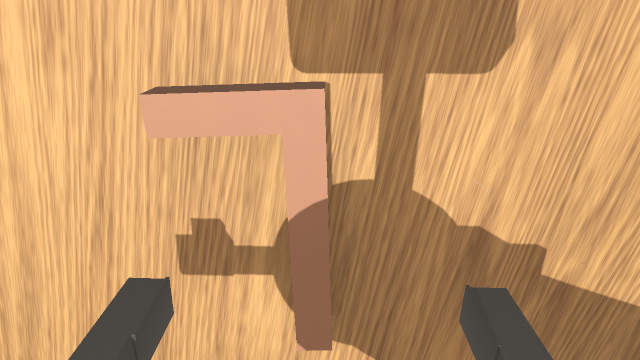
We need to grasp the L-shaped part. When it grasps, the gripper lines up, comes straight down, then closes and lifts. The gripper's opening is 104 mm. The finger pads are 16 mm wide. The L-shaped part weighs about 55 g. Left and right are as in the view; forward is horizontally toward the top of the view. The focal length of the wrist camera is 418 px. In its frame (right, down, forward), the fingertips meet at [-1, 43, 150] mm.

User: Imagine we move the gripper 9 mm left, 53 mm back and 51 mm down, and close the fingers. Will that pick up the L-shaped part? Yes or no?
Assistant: Yes
